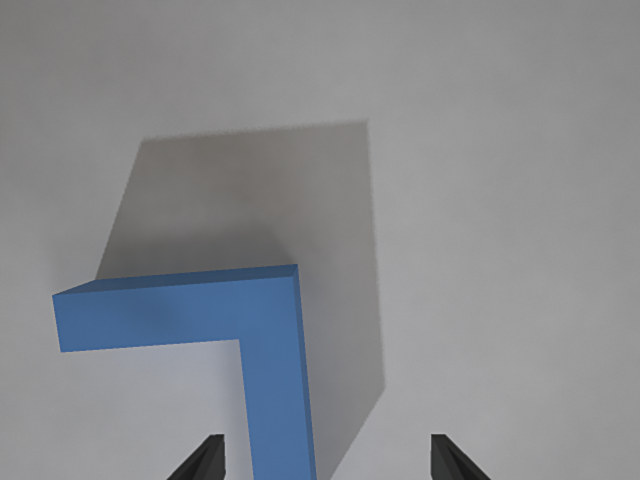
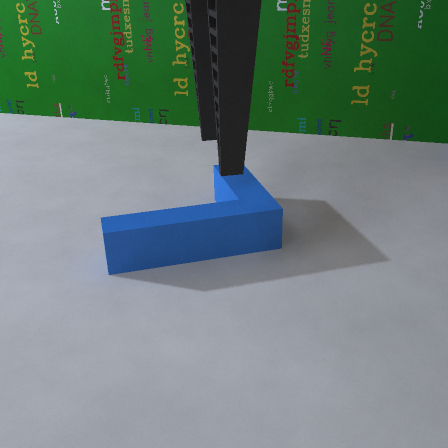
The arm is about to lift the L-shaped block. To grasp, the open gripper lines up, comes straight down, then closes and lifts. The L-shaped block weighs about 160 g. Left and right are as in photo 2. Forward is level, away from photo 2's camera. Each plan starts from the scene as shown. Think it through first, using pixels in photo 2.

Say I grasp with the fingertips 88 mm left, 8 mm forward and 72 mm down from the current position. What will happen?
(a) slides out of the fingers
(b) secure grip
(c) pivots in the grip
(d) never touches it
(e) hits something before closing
Open fingertips: [102, 229] and [101, 272]
Their height above the table: 11 mm
Way in: clear.
The fingers overlap it by 22 mm from their tips.
Width at the pads: 25 mm
Once gripped, the pads press on it head-on.
Weight: about 160 g
Center of mass: [212, 218], 86 mm horizontally from the middle of where it's gripped
The pads can hold that.
Answer: b

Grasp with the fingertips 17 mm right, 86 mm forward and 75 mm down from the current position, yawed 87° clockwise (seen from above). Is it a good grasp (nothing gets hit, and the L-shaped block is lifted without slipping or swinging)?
Open fingertips: [205, 209] and [279, 200]
Their height above the table: 9 mm
Way in: clear.
The fingers overlap it by 24 mm from their tips.
Width at the pads: 25 mm
Once gripped, the pads press on it head-on.
Weight: about 160 g
Center of mass: [212, 218], 47 mm horizontally from the middle of where it's gripped
The pads can hold that.
Answer: Yes.

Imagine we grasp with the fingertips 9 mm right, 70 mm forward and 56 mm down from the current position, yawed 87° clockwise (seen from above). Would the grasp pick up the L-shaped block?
Open fingertips: [194, 196] and [272, 187]
Their height above the table: 28 mm
Way in: clear.
The fingers overlap it by 6 mm from their tips.
Width at the pads: 26 mm
Once gripped, the pads press on it head-on.
Weight: about 160 g
Center of mass: [212, 218], 39 mm horizontally from the middle of where it's gripped
The pads can hold that.
Answer: Yes

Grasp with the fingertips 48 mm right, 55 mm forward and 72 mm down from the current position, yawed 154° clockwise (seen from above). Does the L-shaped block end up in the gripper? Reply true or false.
Open fingertips: [256, 203] and [312, 230]
Their height above the table: 12 mm
Way in: a finger hits the L-shaped block at [246, 180].
Answer: false

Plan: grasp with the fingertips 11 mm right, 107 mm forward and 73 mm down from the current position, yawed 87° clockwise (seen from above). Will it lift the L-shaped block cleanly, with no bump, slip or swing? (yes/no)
Open fingertips: [199, 197] and [270, 188]
Their height above the table: 11 mm
Way in: clear.
The fingers overlap it by 22 mm from their tips.
Width at the pads: 25 mm
Once gripped, the pads press on it head-on.
Weight: about 160 g
Center of mass: [212, 218], 65 mm horizontally from the middle of where it's gripped
The pads can hold that.
Answer: yes
